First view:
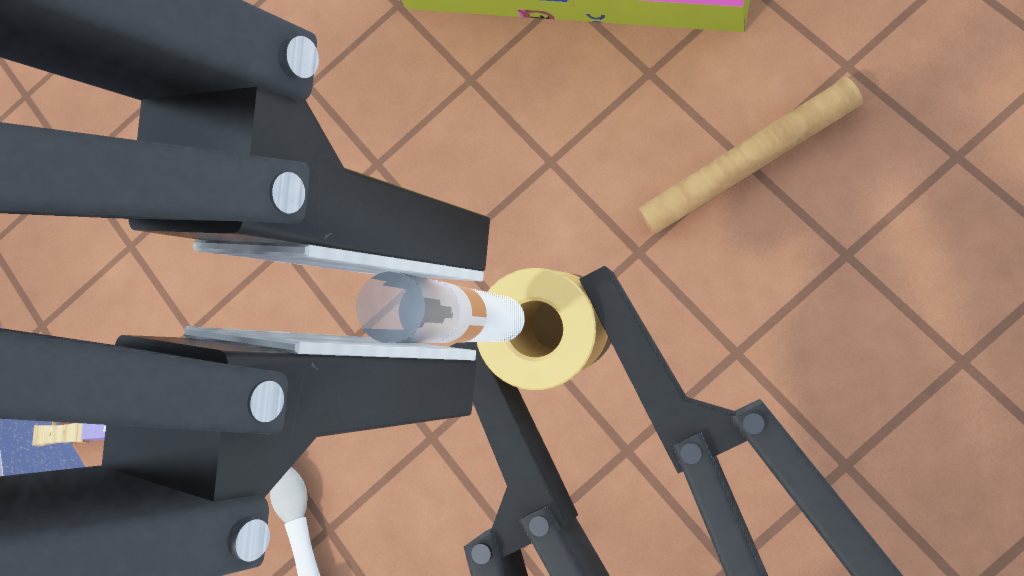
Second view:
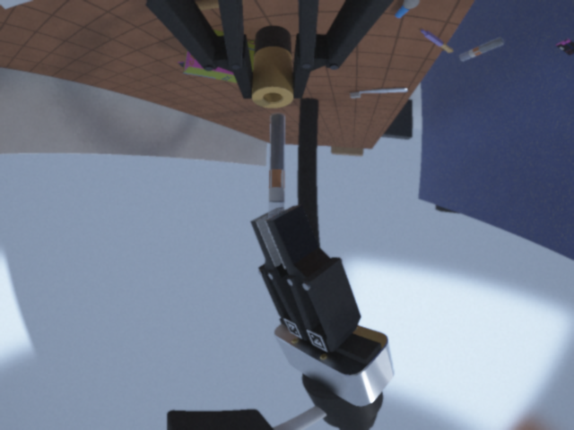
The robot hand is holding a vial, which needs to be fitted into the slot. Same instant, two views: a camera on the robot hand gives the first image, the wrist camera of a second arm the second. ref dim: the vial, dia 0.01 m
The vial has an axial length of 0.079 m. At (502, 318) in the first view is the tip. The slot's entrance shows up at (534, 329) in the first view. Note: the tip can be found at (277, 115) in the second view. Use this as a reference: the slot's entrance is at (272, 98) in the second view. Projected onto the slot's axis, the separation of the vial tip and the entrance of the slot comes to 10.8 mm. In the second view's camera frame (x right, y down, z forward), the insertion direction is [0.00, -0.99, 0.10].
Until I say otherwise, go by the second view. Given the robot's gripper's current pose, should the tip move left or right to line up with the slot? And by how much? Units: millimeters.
3.5 mm left
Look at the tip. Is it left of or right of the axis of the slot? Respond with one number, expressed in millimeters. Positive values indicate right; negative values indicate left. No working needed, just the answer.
3.5
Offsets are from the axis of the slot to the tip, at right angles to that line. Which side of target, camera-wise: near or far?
Far.
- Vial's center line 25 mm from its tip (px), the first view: (477, 316)
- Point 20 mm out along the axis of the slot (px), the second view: (272, 124)
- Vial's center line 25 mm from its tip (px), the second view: (277, 149)
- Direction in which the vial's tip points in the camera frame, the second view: [0.01, -1.00, 0.06]
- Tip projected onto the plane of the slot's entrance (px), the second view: (277, 101)
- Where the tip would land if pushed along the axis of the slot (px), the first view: (512, 317)
